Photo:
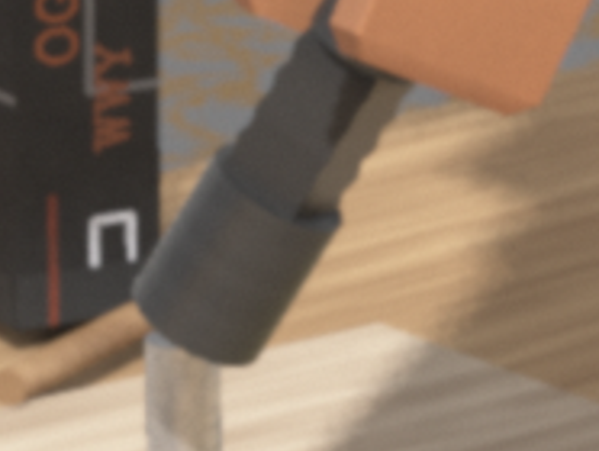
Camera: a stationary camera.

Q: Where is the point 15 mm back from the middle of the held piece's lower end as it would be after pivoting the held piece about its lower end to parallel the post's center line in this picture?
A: (193, 140)
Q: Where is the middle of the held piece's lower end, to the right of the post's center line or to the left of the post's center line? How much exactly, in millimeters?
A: 0.9 mm right
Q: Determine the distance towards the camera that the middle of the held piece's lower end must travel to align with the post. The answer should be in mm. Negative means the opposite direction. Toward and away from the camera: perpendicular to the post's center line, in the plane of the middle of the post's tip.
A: -6.1
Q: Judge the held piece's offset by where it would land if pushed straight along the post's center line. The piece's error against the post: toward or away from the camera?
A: Toward
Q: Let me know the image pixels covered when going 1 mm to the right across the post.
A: 12.6
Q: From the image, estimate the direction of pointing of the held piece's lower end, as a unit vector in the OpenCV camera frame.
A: [-0.52, 0.81, 0.26]
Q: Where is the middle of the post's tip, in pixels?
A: (183, 338)
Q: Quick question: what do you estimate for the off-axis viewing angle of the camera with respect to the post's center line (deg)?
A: 73
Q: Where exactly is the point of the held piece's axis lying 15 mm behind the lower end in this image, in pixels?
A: (288, 172)
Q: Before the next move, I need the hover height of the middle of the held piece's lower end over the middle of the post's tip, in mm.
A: 2.9
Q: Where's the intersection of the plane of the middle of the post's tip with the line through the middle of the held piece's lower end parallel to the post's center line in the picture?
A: (194, 360)
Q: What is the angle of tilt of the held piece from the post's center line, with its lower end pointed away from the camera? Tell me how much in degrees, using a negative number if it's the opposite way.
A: 11
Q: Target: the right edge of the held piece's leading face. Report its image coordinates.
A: (257, 355)
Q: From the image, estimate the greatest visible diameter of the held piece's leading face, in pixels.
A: 144
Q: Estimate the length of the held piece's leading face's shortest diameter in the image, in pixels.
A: 58
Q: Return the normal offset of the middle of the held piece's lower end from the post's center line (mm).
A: 6.2
